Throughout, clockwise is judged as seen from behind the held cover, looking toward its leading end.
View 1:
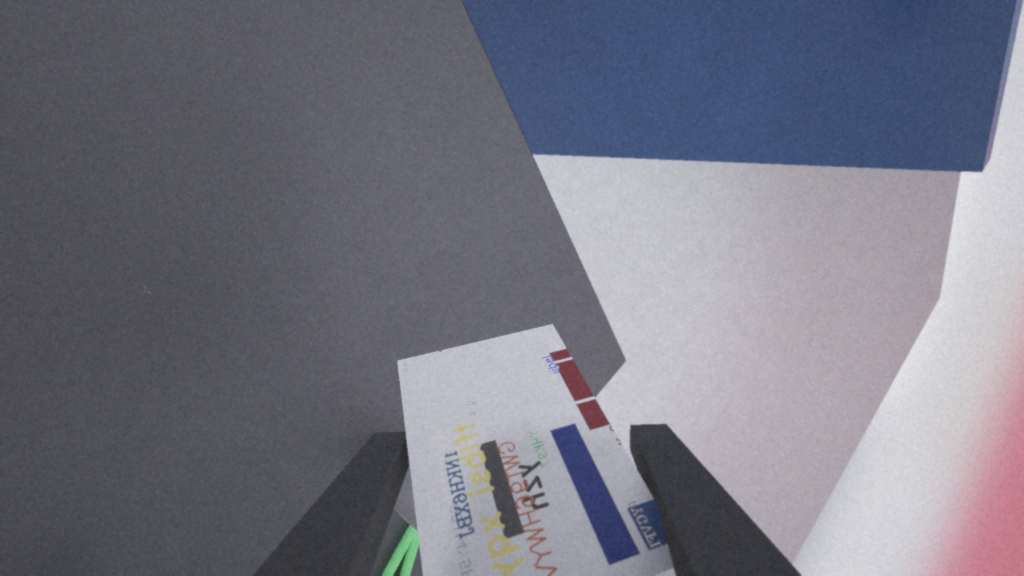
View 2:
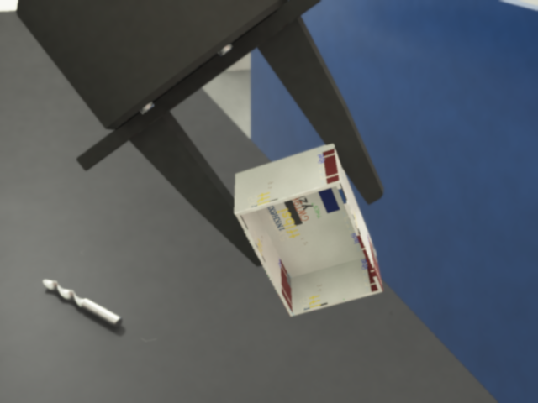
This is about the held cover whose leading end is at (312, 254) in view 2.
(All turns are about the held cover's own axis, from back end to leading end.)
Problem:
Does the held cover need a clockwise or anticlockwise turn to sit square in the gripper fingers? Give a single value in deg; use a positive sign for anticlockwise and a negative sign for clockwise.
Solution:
-16.7
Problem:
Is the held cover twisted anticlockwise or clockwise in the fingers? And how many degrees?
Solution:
16.7° anticlockwise
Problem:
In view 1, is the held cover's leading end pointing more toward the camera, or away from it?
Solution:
away
